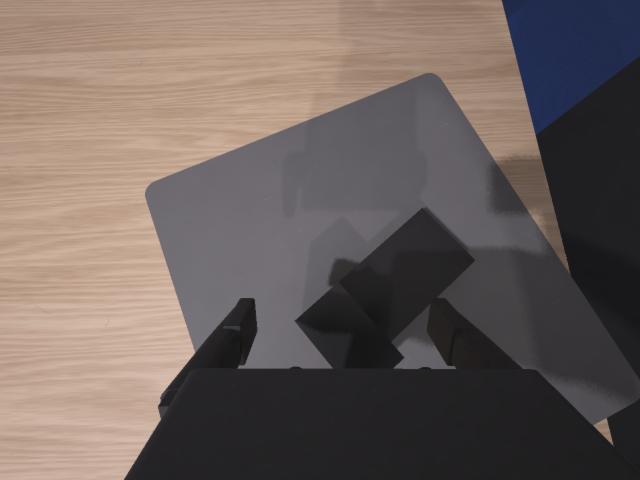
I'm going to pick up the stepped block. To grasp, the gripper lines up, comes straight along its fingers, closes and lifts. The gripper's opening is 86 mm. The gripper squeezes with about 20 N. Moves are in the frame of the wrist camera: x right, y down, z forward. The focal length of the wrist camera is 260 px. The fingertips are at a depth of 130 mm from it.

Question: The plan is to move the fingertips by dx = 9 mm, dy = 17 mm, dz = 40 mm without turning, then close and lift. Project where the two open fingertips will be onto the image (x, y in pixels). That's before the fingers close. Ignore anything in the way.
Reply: [284, 322] and [416, 323]

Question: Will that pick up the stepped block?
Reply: Yes

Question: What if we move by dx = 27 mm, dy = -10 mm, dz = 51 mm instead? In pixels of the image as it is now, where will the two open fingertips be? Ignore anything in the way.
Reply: [312, 279] and [436, 279]

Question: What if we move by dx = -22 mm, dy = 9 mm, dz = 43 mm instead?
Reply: [239, 310] and [368, 310]
